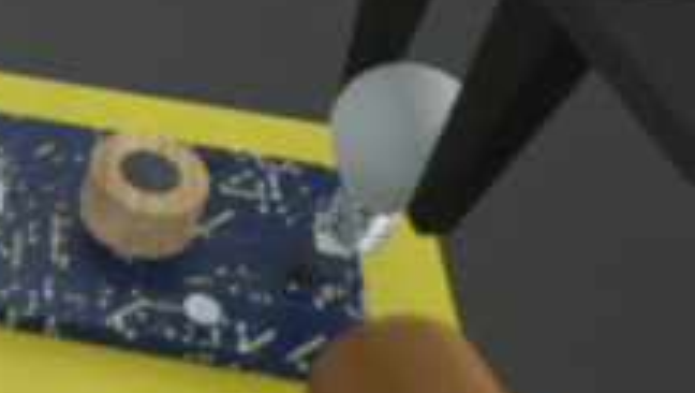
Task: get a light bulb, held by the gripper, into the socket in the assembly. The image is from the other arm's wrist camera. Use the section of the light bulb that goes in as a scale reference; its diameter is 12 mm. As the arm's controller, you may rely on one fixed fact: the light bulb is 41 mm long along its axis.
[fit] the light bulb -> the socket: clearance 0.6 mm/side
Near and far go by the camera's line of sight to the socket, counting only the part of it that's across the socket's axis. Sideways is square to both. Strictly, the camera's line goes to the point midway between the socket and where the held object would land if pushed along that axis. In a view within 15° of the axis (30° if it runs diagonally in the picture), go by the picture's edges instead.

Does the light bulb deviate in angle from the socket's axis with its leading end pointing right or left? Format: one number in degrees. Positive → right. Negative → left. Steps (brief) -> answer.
Leading end at (353, 232)
30 mm back along its center line: (410, 124)
If it were straight, that would be at (403, 122)
The difference has a component of 6.9 px right
At about 5.89 px/mm, that's 6.9 / 5.89 = 1.2 mm
Its back end leans asin(1.2 / 30) = 2° that way, so its leading end points left
So: -2
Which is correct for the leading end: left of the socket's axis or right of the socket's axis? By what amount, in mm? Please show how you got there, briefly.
Leading end at (353, 232), socket at (149, 171)
Gap along the axis ≈ 2.7 mm
Pushed straight in, it lands at (349, 241)
Its miss has a component of 211.3 px right
Scale that way ≈ 5.17 px/mm
Offset = 211.3 / 5.17 = 40.9 mm
So: right, 40.9 mm
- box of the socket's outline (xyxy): [118, 149, 181, 194]
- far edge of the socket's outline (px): (158, 152)
